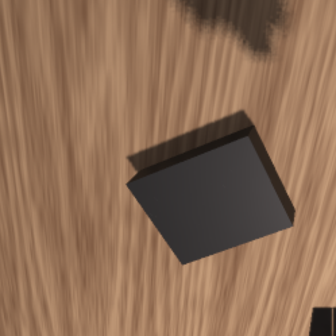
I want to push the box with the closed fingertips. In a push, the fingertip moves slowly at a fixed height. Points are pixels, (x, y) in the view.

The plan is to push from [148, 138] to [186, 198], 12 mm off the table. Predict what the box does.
It slides, and turns counterclockwise by about 25° (seen from above).
